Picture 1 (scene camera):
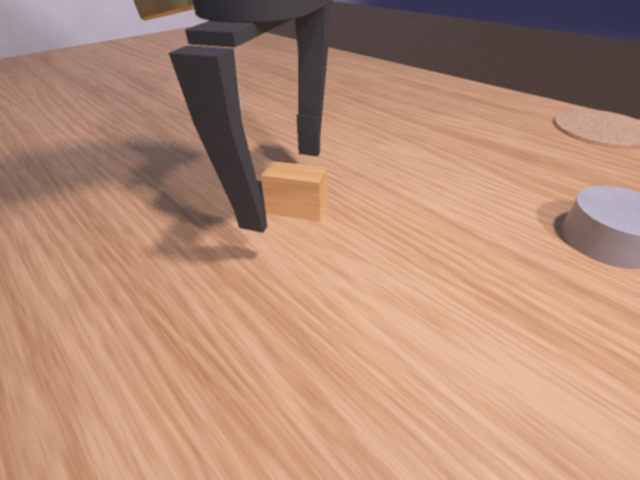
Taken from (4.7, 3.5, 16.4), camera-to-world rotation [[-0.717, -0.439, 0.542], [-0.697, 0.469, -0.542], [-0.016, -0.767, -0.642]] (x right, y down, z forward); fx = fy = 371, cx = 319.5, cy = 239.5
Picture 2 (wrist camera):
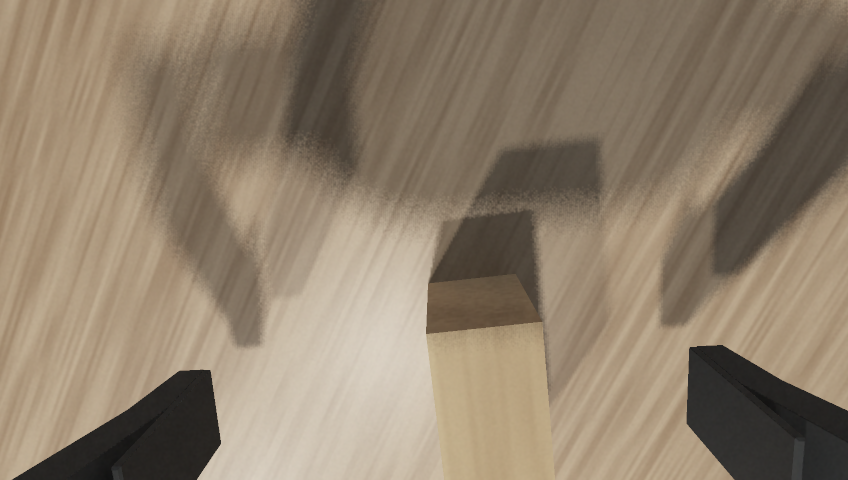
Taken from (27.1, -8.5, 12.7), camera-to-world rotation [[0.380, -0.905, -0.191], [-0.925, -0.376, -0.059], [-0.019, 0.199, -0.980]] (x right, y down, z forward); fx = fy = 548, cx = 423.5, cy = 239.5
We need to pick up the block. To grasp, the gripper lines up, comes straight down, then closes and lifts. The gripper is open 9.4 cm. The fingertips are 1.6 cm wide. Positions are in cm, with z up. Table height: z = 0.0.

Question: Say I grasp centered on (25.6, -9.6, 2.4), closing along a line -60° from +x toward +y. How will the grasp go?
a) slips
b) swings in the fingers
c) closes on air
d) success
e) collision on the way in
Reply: c
